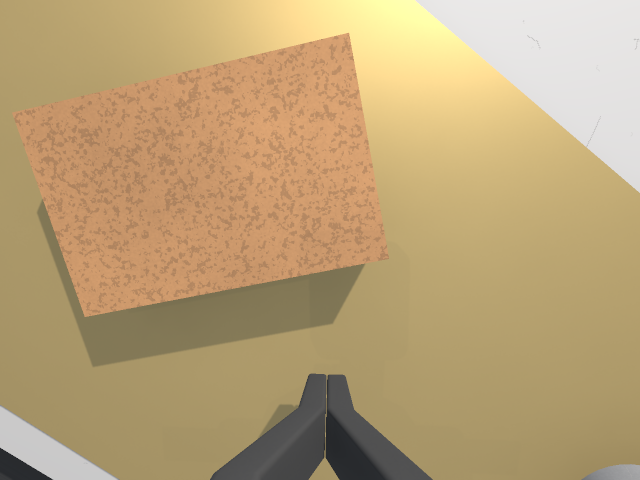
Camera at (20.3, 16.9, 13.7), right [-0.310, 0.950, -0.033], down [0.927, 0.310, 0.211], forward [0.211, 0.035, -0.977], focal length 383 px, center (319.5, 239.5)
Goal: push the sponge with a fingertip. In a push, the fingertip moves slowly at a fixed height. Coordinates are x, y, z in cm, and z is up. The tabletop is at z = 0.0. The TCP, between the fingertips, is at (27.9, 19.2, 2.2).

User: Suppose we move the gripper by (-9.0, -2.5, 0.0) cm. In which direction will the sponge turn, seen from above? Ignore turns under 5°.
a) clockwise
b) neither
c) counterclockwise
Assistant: c

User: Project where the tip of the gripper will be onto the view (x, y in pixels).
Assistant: (341, 106)

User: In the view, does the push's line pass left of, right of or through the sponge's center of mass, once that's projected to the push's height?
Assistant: Right of it

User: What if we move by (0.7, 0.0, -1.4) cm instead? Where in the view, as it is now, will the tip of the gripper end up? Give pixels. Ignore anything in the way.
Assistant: (321, 390)
